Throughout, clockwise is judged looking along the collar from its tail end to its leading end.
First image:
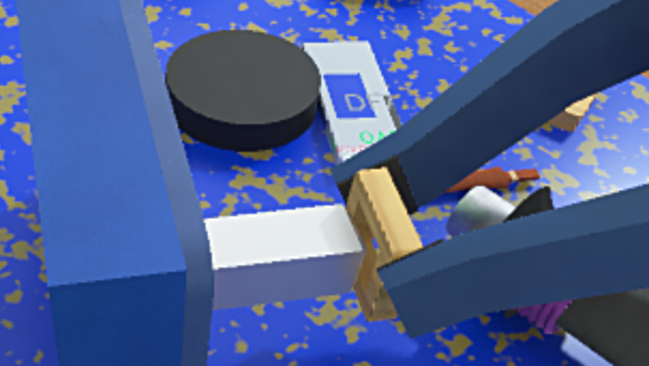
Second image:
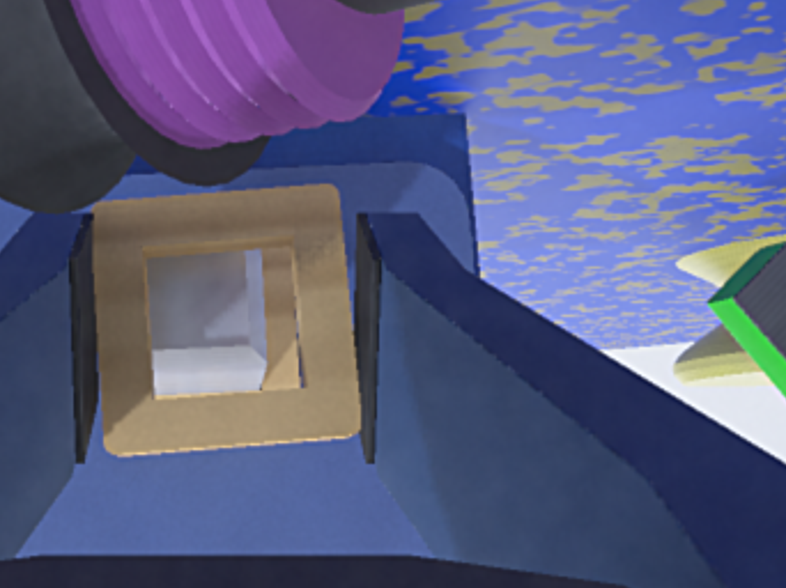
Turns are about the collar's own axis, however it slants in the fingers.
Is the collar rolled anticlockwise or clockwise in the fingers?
anticlockwise
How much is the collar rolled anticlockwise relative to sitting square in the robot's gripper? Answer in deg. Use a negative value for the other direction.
5
